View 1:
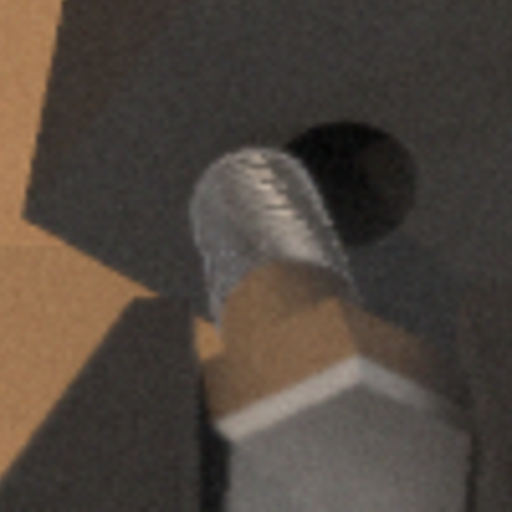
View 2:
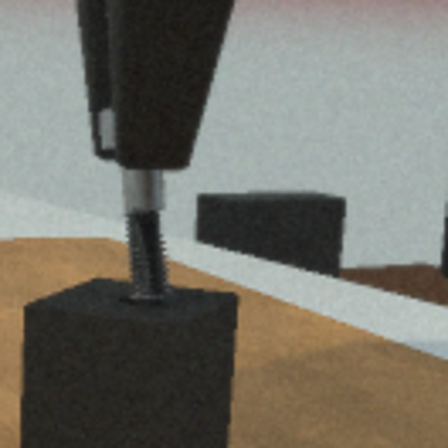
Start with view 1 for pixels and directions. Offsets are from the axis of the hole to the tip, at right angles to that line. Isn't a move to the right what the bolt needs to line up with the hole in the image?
Yes
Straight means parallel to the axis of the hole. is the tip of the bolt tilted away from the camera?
yes
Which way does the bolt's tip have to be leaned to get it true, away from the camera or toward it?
Toward
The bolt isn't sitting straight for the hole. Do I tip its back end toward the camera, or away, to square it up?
Away
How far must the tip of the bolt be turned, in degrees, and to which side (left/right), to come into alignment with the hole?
7 degrees, right
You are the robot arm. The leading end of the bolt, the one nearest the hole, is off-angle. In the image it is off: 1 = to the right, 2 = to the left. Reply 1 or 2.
2
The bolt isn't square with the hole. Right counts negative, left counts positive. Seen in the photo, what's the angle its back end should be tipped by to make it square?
7°
